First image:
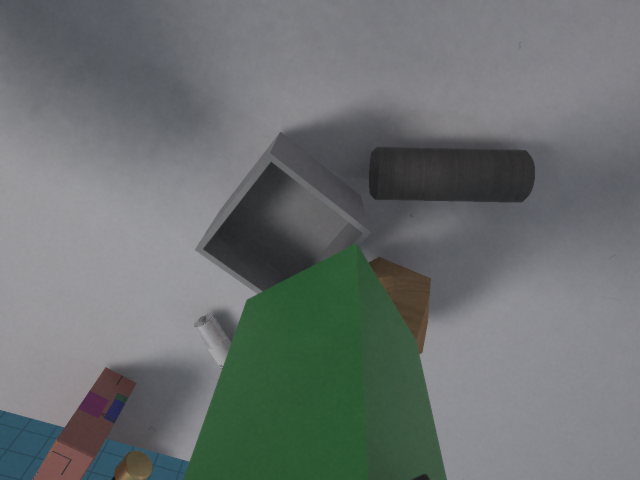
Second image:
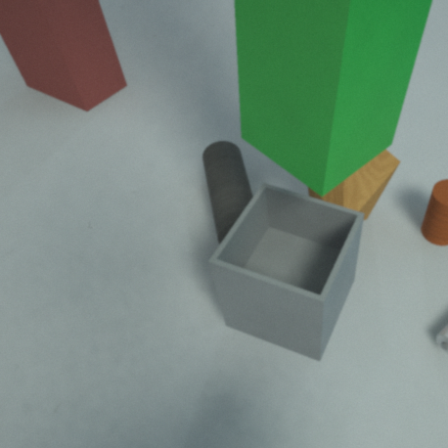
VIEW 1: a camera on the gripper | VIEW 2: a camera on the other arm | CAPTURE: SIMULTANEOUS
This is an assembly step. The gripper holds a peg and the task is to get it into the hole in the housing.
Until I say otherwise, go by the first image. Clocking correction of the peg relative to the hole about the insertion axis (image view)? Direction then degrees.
CCW 20 deg

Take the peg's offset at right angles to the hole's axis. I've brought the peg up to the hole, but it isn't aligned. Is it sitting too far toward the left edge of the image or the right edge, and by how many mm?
The right edge, 18 mm

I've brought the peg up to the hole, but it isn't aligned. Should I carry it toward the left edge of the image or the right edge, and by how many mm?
The left edge, 18 mm

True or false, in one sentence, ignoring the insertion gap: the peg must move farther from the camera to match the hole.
False, it must not move farther from the camera.

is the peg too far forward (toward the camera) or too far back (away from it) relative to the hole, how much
too far back, 14 mm

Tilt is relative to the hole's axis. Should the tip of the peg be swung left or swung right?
It should be swung left.

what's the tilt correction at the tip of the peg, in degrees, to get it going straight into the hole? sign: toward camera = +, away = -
-3°

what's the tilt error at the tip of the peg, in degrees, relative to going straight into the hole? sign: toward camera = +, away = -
+3°

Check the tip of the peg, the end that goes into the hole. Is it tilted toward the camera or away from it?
Toward the camera
